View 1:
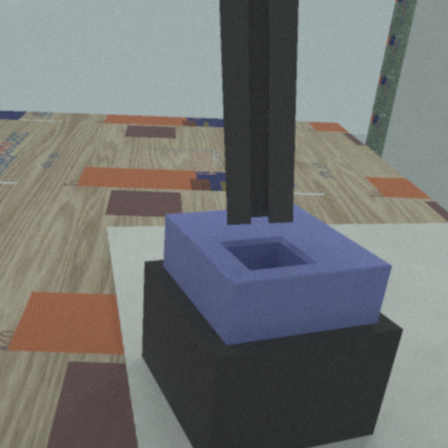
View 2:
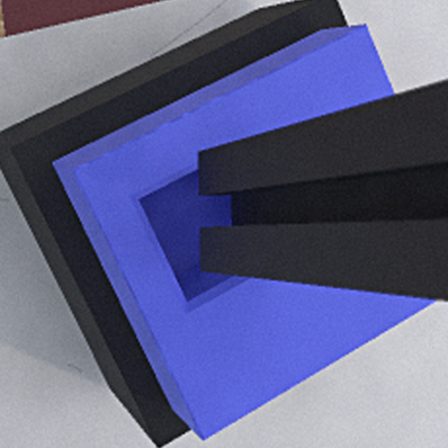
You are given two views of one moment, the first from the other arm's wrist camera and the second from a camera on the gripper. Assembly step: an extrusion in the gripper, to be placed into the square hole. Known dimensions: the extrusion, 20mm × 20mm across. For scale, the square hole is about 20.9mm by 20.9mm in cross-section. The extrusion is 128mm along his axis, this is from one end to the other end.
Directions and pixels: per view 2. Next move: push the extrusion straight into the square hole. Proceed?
Not yet. Swing the extrusion's back end 6° down in the image and 4° away from the camera, pivoting on its tip. Twist it 26° counterclockwise, as seen from its back end. Shift the extrusion 4.8 mm down in the image and 1.7 mm toward the camera. Then slide it straight in.
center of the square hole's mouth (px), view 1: (267, 252)
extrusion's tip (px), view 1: (259, 212)
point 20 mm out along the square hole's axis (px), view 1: (275, 192)
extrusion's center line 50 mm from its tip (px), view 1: (258, 40)
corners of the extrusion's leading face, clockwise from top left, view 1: (229, 203), (289, 200), (293, 222), (227, 225)
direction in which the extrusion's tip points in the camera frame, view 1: [0.10, 0.85, 0.52]
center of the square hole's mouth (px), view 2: (215, 225)
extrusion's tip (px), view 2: (255, 210)
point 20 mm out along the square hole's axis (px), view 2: (253, 239)
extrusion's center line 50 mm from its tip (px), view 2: (380, 200)
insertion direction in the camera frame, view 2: [-0.33, -0.05, 0.94]
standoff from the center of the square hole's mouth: 12.1 mm
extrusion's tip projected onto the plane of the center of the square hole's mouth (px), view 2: (232, 203)
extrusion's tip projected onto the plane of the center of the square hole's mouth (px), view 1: (255, 247)
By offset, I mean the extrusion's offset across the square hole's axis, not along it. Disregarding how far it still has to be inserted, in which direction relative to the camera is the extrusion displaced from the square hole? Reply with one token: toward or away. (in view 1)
away
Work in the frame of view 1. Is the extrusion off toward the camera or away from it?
away
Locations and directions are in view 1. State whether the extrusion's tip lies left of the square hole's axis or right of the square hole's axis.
left
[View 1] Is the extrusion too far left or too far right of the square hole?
left
